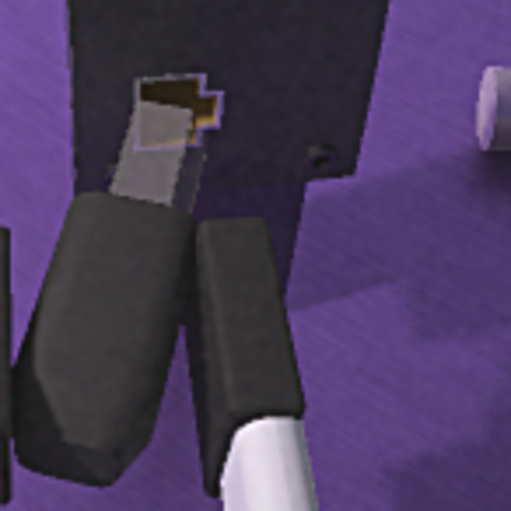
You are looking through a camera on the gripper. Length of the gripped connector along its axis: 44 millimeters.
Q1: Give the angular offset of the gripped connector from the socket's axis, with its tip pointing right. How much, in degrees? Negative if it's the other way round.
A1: 18
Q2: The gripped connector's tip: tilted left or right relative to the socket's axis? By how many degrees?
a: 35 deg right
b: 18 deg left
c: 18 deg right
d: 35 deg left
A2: c
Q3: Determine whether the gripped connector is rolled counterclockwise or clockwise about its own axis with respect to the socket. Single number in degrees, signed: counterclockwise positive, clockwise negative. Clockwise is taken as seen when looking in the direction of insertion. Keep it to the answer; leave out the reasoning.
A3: -3
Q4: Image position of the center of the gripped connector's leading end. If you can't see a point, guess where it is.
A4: (161, 134)
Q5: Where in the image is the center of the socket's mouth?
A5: (169, 113)
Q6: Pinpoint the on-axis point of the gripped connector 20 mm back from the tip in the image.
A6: (123, 270)
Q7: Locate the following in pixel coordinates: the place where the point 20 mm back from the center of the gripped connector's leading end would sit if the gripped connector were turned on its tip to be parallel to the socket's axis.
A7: (180, 271)
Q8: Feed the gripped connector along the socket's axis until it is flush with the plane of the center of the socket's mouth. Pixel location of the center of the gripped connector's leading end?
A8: (159, 119)
